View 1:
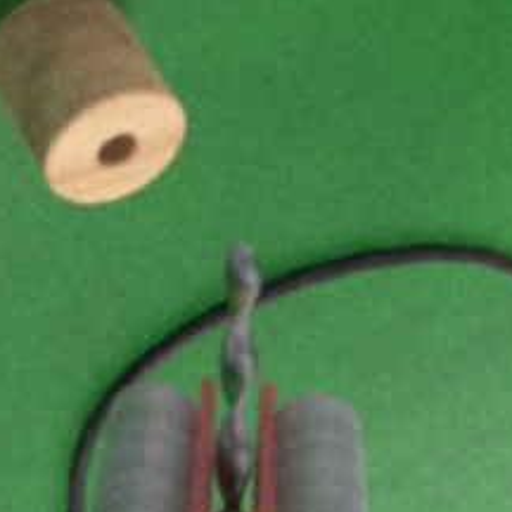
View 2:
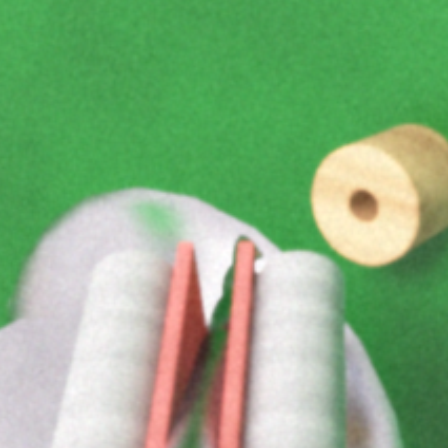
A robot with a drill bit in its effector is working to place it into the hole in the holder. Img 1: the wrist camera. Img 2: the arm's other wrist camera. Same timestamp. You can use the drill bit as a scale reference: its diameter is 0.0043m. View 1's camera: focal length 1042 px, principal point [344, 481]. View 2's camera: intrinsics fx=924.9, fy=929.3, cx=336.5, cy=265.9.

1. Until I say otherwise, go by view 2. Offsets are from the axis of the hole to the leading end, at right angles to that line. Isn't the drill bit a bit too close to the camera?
No

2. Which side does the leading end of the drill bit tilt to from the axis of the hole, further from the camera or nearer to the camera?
Further
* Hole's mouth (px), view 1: [118, 151]
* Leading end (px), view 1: [245, 249]
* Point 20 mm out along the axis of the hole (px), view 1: [202, 285]
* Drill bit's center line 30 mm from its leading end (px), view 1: [232, 506]
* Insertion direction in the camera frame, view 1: [-0.51, -0.82, 0.24]
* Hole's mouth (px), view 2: [362, 207]
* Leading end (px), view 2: [249, 247]
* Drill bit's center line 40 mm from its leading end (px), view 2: [210, 389]
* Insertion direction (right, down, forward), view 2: [0.53, -0.30, 0.79]
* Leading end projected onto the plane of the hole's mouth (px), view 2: [327, 210]
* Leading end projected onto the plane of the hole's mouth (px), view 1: [164, 124]

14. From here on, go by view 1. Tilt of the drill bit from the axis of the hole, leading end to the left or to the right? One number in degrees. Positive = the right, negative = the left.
31

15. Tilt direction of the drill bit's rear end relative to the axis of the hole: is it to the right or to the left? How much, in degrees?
Left, 31 degrees
